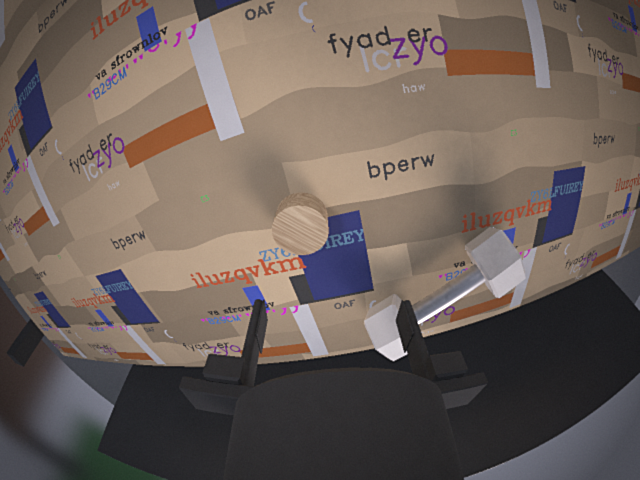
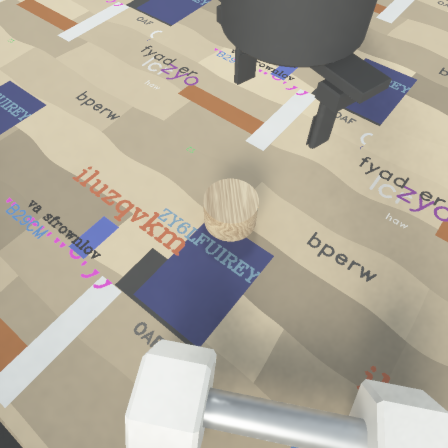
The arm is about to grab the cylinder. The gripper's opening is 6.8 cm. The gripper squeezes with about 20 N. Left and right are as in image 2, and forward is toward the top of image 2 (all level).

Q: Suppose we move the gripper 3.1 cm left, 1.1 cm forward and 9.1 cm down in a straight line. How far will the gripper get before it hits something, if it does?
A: All the way
